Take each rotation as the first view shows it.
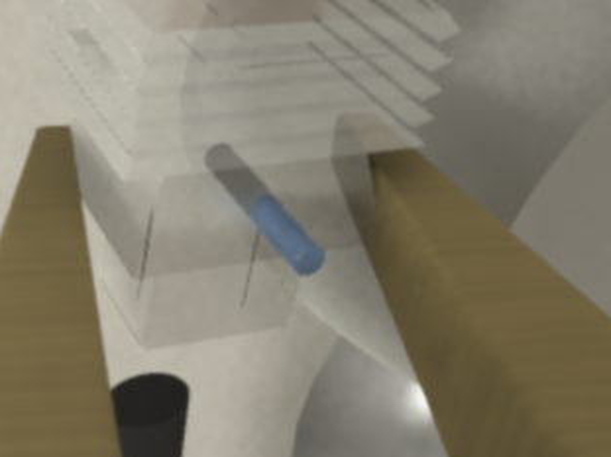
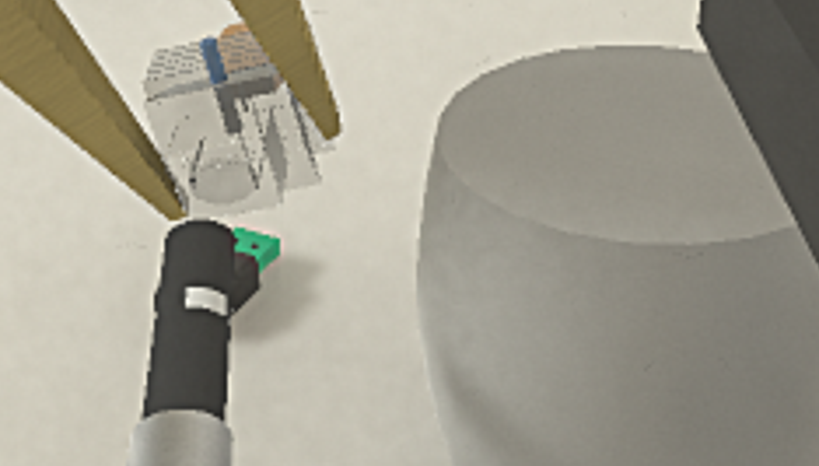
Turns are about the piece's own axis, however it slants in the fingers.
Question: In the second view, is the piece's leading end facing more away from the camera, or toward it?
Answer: Toward
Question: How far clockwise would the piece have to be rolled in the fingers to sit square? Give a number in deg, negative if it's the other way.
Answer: 15.5
